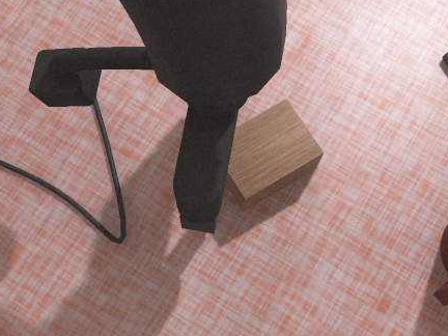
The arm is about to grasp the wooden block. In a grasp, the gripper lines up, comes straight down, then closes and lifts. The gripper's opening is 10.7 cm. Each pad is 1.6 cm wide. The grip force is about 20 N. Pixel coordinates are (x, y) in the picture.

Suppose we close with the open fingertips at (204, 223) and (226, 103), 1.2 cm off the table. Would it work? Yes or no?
No
